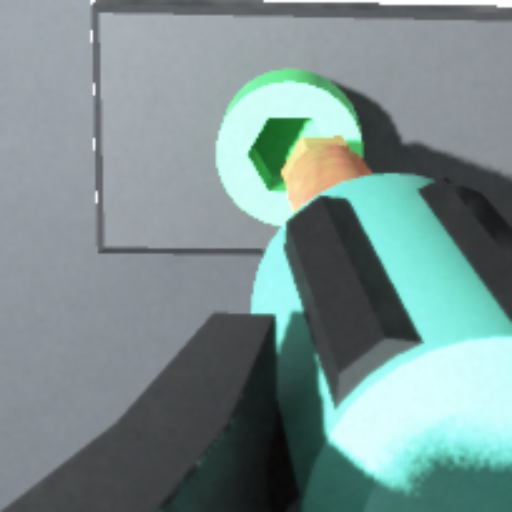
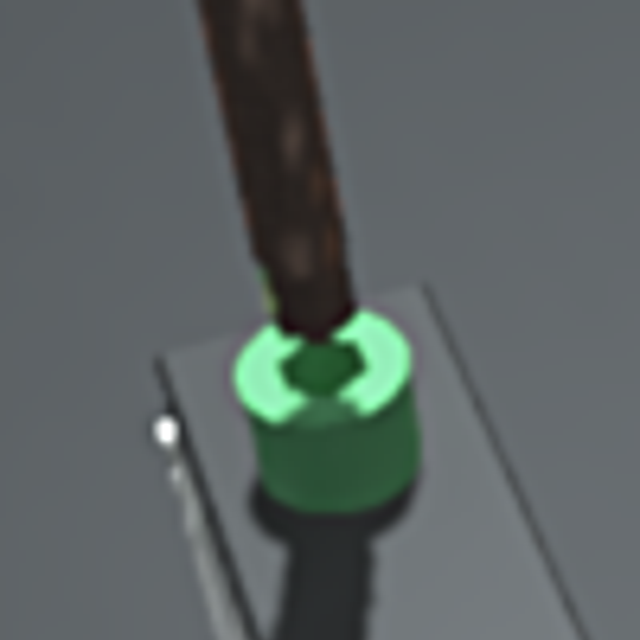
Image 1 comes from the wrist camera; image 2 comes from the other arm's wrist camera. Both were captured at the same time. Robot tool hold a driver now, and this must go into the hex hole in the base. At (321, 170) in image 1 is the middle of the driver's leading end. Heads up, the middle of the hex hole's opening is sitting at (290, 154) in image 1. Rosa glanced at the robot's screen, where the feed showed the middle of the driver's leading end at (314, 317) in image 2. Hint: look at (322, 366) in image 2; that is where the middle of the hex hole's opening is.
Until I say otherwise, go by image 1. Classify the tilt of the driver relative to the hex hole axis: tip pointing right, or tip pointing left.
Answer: left
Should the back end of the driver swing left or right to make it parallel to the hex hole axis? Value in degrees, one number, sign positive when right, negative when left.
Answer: -5
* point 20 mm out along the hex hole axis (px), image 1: (287, 184)
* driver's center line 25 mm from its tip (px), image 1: (342, 212)
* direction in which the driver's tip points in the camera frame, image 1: [-0.16, -0.27, 0.95]
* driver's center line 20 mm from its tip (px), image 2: (283, 166)
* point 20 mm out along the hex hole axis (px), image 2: (289, 212)
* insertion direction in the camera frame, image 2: [0.05, 0.65, 0.76]
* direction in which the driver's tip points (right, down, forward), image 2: [0.03, 0.59, 0.81]
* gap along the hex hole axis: 9.6 mm
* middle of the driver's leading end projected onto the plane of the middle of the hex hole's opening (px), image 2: (329, 390)
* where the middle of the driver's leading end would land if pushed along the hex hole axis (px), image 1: (321, 157)
